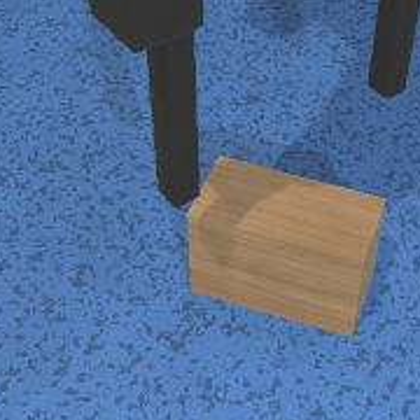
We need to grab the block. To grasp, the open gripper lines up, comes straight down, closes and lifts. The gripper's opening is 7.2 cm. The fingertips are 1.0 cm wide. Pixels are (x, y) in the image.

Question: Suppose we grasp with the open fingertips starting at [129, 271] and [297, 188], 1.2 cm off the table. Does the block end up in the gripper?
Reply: No.
